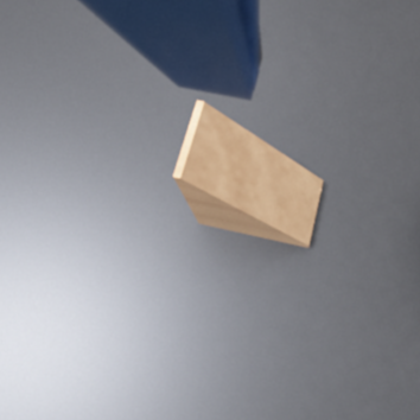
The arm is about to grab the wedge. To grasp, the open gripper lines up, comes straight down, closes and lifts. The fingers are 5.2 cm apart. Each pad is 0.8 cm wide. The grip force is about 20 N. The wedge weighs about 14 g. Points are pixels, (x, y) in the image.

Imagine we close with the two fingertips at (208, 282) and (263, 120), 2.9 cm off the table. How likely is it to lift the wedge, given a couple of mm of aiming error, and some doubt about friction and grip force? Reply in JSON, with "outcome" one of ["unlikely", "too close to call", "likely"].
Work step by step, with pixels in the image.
Way in: clear.
The fingers overlap it by 0.6 cm from their tips.
Width at the pads: 2.2 cm
Once gripped, the pads press on it head-on.
Weight: about 14 g
Center of mass: (242, 184), 0.2 cm horizontally from the middle of where it's gripped
The pads can hold that.
Answer: {"outcome": "likely"}
